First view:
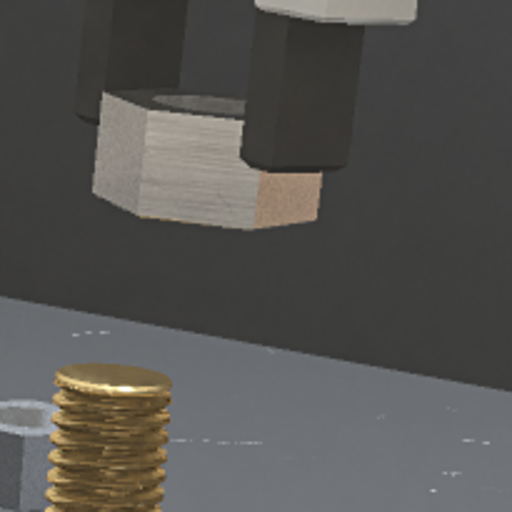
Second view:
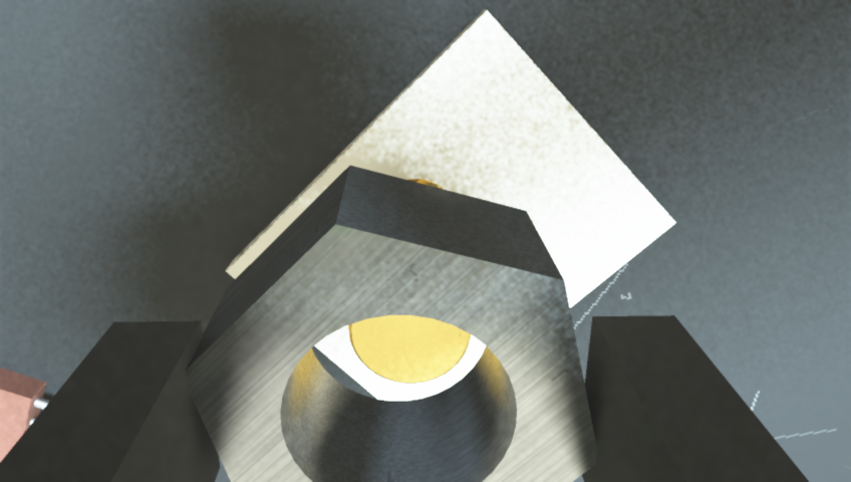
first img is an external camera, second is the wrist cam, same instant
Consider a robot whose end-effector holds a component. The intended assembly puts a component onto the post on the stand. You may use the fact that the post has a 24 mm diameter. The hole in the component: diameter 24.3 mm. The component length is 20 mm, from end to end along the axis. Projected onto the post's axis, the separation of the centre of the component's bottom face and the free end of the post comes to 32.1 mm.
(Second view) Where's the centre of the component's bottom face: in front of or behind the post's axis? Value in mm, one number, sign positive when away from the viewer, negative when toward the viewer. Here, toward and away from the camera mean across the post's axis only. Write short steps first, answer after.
The second view: leading end at (398, 323), post at (409, 333)
The first view: leading end at (203, 207), post at (114, 374)
Let g be the gap along the axis, d the offset away from the second view's camera, and s the offset to the right in the second view
s ≈ -1.8 mm
In the second view it looks -1.2 mm out along the axis: 0.5 g + 0.87 d + 0.01 s = -1.2
In the first view it looks 34.1 mm out along the axis: 0.98 g - 0.12 d - 0.16 s = 34.1
Solving: g = 32.1 mm, d = -19.8 mm
Answer: -19.8
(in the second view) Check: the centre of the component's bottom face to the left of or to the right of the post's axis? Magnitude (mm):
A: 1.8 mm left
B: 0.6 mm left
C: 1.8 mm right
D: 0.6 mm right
A
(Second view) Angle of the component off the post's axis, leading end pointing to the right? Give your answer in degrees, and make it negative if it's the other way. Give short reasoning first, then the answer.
Leading end at (398, 323)
20 mm back along its center line: (399, 417)
If it were straight, that would be at (391, 417)
The difference has a component of 8.2 px to the right
At about 9.68 px/mm, that's 8.2 / 9.68 = 0.8 mm
Its back end leans asin(0.8 / 20) = 2° that way, so its leading end points to the left
Answer: -2
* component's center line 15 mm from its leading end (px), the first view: (211, 132)
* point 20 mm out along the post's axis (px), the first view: (122, 273)
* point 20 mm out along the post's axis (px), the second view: (406, 396)
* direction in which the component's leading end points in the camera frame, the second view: [-0.04, -0.37, 0.93]
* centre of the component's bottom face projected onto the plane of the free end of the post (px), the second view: (406, 234)
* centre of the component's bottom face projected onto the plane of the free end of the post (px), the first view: (189, 367)
